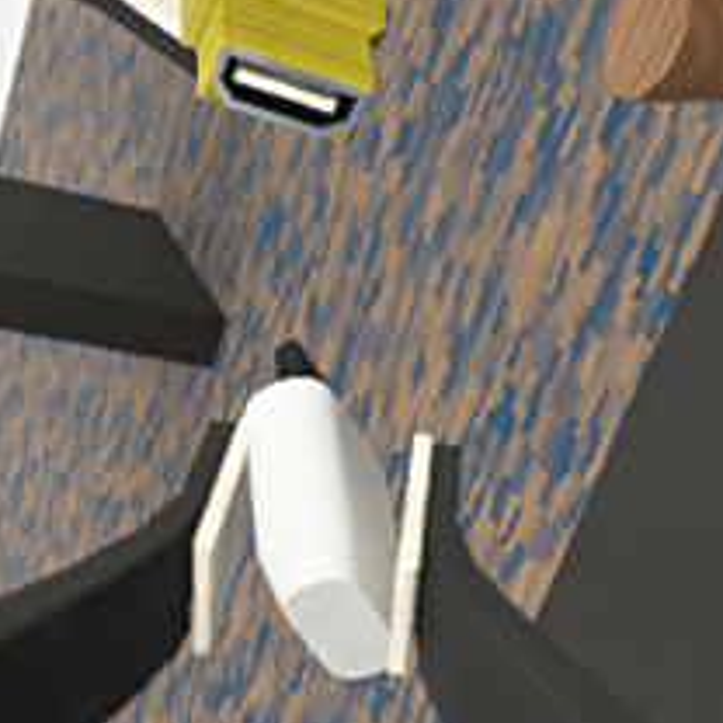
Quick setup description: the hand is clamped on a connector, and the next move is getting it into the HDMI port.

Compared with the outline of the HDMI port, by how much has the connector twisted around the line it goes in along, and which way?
Clockwise, 41°.

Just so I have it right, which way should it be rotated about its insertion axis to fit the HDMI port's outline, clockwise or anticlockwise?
Anticlockwise

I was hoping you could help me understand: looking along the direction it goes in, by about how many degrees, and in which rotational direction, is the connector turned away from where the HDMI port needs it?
41° clockwise

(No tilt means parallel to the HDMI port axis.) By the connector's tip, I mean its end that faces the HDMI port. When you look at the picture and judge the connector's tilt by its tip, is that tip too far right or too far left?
The tip is too far left.

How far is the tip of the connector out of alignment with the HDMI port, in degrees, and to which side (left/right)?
3 degrees, left

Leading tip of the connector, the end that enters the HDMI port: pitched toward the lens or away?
Away

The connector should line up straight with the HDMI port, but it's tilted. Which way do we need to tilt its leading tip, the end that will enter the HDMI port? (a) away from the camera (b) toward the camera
b

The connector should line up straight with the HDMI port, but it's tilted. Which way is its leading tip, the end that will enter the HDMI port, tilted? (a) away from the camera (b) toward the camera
a

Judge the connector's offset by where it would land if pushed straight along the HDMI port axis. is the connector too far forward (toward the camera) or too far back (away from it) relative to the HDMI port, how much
too far back, 20.7 mm

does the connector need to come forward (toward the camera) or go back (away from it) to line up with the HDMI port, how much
forward, 20.7 mm
